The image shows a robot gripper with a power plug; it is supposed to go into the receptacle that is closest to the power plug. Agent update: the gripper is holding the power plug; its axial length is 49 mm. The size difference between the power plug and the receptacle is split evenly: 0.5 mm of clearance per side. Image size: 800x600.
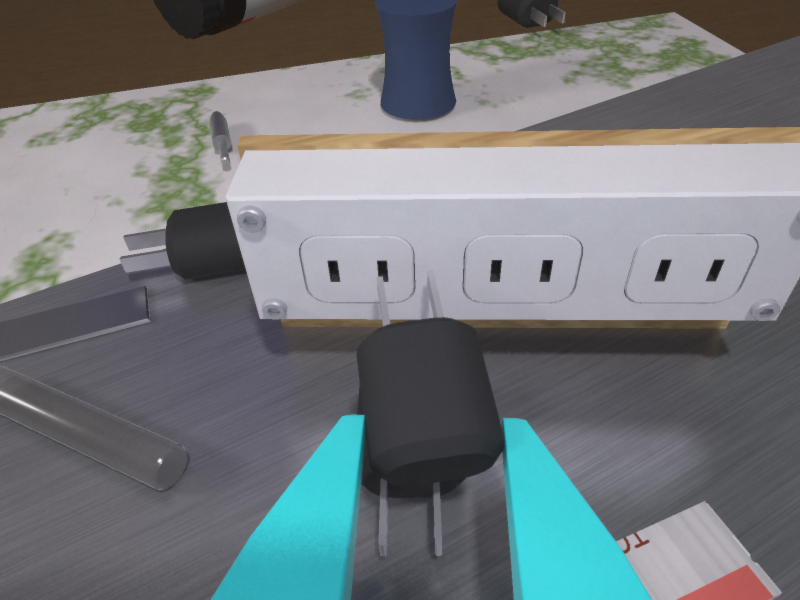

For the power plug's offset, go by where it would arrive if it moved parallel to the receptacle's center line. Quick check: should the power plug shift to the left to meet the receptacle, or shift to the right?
It should shift to the left.
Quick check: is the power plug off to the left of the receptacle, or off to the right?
It's off to the right.
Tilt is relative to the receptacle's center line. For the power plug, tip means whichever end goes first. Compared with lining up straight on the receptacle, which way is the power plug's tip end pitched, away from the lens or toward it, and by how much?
Toward the lens, 10°
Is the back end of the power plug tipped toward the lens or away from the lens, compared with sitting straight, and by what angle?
Away from the lens, 10°
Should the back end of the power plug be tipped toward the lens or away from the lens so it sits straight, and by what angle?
Toward the lens, 10°
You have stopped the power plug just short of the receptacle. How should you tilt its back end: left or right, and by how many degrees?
Left, 12°
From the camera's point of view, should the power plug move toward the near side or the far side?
Toward the far side.
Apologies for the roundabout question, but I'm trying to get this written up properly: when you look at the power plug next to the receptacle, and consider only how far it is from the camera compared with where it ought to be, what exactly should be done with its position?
Move it farther from the camera
